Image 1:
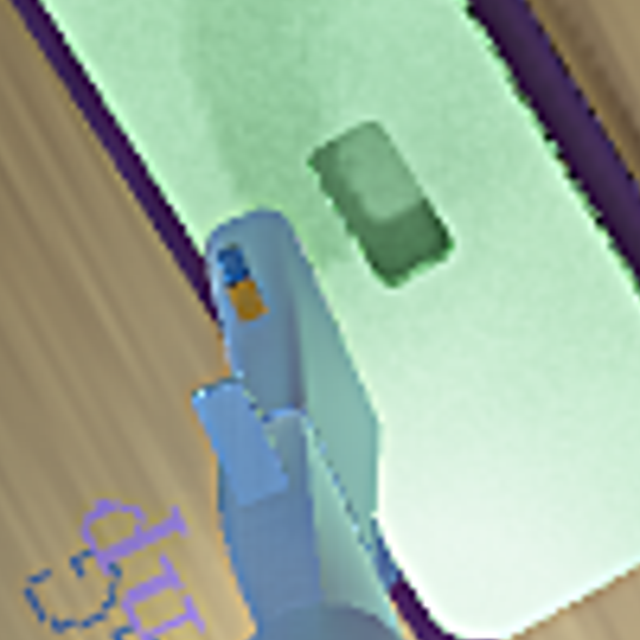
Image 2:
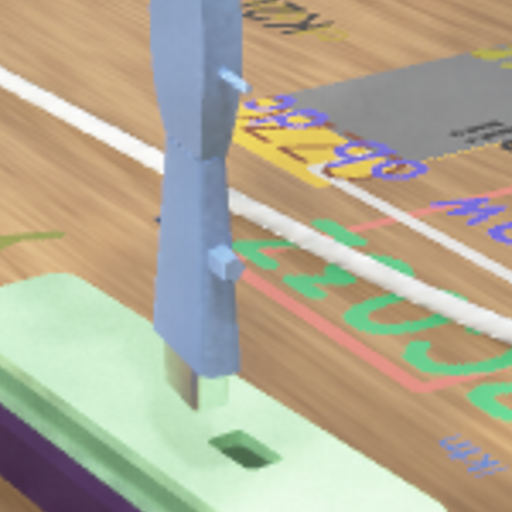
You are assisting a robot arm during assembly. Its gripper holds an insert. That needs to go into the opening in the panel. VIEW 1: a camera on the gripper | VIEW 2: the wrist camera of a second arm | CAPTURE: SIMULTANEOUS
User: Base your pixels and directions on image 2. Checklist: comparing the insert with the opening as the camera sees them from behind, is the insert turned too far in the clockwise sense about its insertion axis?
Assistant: Yes

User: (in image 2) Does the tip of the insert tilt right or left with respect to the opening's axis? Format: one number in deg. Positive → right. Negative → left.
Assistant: -1

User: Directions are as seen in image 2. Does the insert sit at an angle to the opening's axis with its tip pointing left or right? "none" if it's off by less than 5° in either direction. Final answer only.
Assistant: none

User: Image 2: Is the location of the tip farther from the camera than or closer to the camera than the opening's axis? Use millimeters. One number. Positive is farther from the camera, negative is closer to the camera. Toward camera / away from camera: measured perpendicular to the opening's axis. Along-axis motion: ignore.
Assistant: -4.3

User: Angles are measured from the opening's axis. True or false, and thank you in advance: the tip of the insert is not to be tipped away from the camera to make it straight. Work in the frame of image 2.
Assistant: True

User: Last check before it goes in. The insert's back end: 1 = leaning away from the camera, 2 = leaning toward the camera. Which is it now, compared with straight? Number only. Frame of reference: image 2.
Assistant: 2

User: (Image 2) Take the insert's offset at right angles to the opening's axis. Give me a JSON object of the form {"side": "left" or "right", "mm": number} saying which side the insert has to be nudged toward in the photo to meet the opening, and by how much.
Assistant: {"side": "right", "mm": 6.3}

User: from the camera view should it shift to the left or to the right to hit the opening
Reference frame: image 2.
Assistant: to the right
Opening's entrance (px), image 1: [381, 204]
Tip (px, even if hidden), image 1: [289, 308]
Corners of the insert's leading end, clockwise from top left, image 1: [225, 256], [293, 227], [352, 360], [285, 388]
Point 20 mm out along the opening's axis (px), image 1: [392, 285]
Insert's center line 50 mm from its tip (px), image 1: [322, 614]
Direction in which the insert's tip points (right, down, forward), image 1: [-0.02, -0.23, 0.97]
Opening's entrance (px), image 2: [245, 449]
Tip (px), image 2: [196, 392]
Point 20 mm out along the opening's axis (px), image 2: [242, 314]
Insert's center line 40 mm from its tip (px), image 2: [195, 99]
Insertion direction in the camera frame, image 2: [0.08, 0.84, 0.53]
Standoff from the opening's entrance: 11.0 mm
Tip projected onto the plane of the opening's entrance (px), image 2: [198, 466]
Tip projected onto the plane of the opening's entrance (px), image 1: [288, 263]
